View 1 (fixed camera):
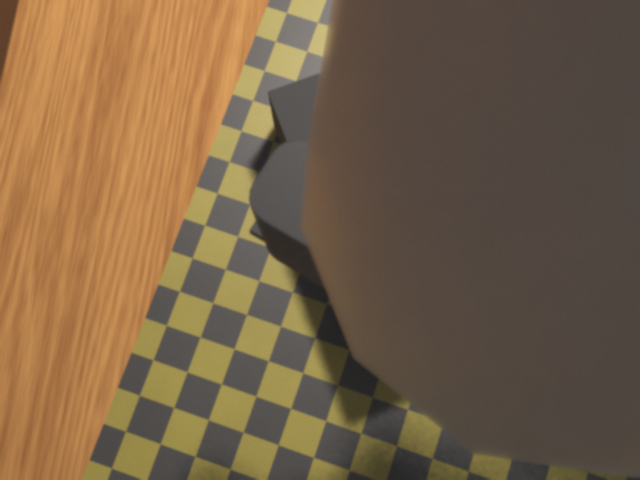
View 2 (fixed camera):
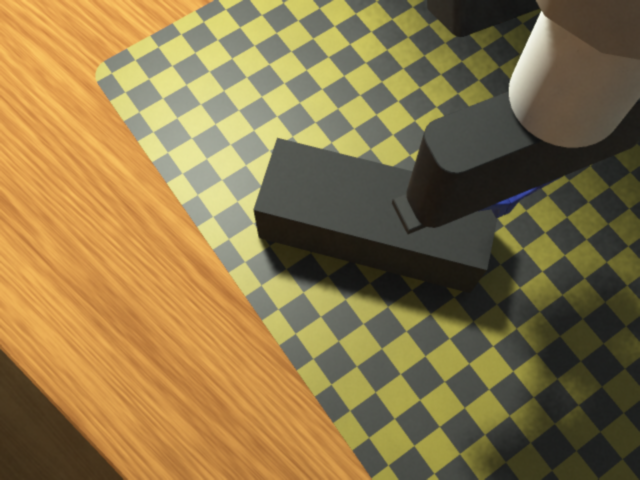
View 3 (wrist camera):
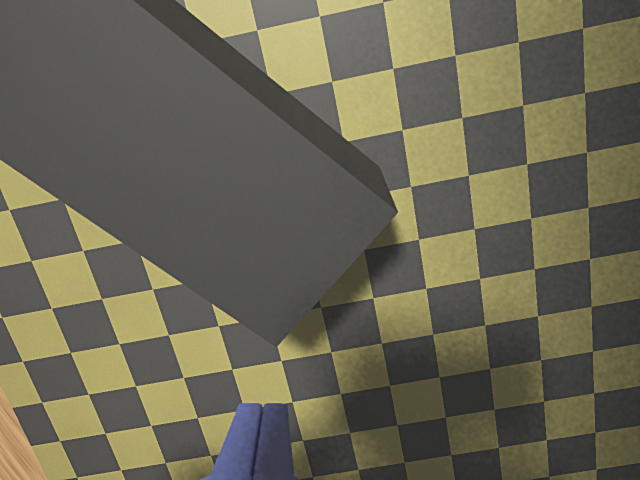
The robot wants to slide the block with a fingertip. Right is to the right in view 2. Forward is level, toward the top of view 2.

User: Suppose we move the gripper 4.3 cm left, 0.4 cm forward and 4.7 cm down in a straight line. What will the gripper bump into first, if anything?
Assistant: Nothing
